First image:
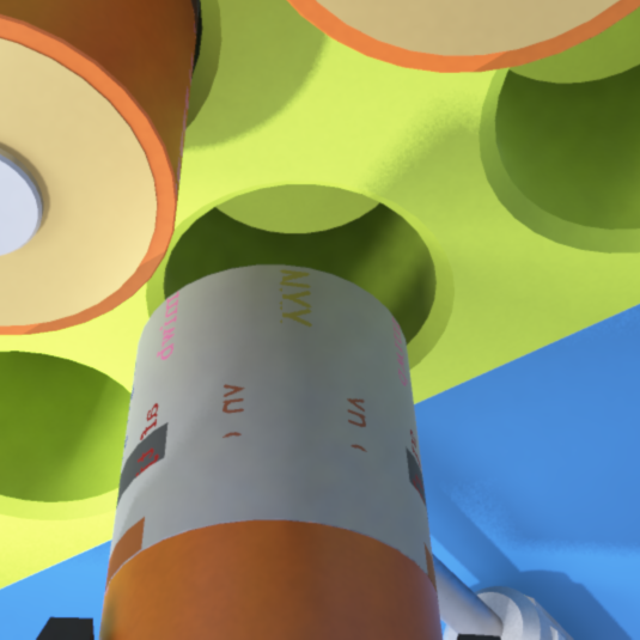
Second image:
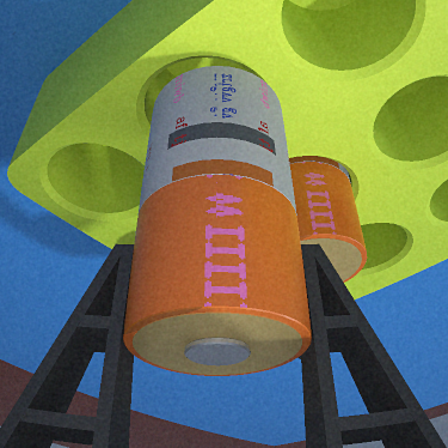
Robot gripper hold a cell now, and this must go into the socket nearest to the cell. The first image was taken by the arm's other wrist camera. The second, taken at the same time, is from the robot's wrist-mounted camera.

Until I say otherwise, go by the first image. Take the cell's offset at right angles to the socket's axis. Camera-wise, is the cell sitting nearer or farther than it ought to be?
farther
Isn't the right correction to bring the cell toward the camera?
Yes
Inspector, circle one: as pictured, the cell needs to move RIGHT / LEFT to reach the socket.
Right
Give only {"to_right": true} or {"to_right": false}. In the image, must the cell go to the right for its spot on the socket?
{"to_right": true}
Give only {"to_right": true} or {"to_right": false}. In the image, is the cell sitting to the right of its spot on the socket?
{"to_right": false}
